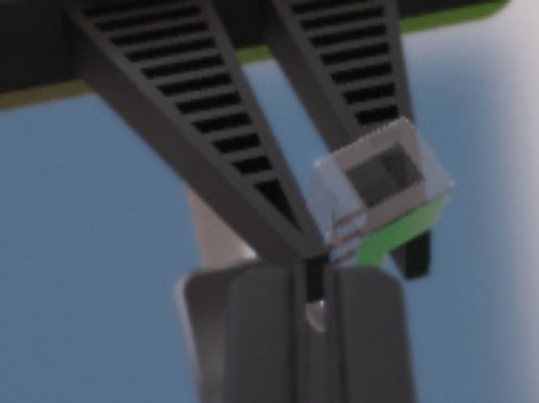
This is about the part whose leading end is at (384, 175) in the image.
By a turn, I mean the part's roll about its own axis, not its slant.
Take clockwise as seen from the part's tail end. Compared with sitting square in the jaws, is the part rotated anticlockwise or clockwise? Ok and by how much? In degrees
Clockwise, 16 deg
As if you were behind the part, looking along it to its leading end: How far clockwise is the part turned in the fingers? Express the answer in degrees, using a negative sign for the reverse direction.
16
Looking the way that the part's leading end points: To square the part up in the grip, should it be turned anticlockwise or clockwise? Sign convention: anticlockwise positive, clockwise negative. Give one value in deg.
16
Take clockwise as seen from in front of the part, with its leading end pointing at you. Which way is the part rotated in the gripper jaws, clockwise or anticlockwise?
Anticlockwise
